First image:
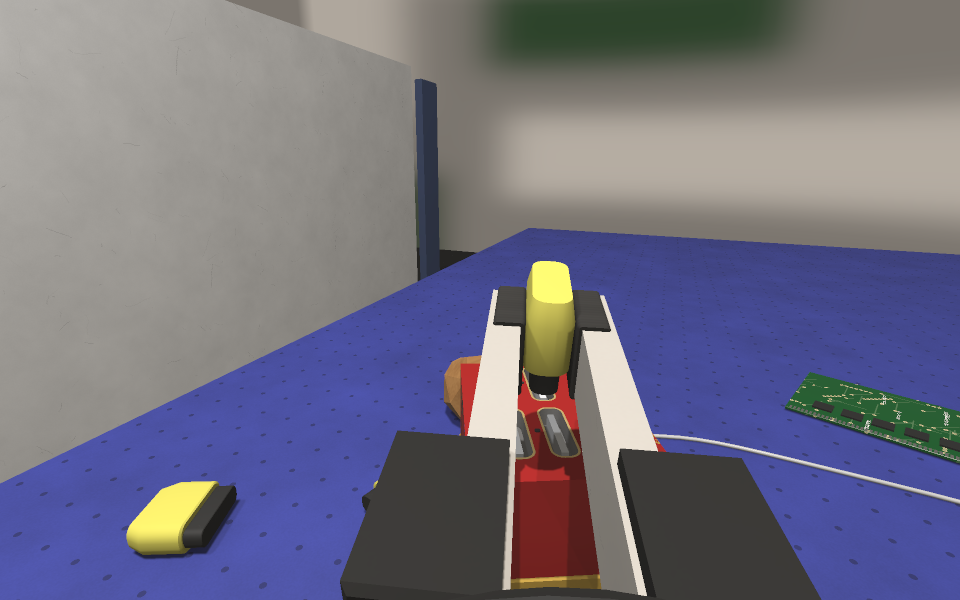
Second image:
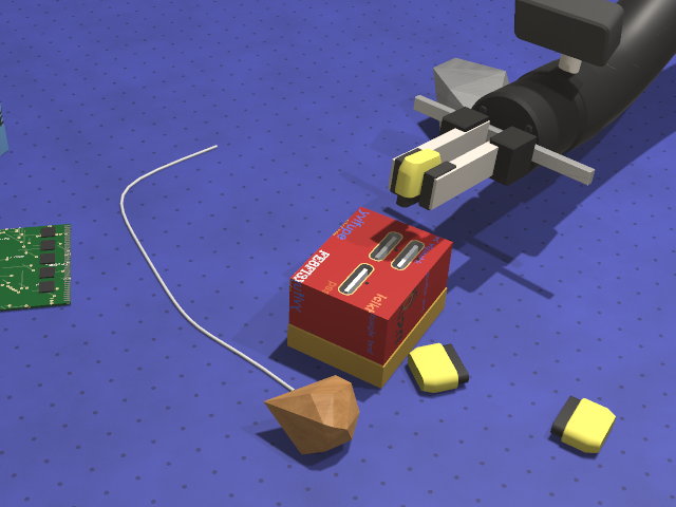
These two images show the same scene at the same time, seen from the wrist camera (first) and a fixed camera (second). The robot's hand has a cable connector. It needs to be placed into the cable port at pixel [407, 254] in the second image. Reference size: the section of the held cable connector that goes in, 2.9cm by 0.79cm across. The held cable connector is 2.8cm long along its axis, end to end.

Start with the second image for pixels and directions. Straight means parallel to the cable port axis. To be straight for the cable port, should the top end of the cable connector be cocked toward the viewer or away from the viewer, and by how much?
Toward the viewer, 11°
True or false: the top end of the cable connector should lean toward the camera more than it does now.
True
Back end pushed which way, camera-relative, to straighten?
Toward the camera.
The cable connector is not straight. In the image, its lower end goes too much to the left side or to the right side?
left
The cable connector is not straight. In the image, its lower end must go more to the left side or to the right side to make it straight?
right
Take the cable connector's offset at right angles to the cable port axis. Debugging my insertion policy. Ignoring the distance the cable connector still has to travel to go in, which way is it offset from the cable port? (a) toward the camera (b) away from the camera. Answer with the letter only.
b
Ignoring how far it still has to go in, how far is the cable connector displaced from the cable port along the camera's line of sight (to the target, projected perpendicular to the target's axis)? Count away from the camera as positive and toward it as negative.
+14 mm
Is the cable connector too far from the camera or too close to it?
Too far from the camera, by 14 mm.
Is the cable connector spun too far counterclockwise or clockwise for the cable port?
Clockwise
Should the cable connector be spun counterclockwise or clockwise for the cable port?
Counterclockwise
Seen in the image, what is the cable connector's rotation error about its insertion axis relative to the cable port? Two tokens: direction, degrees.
clockwise 9
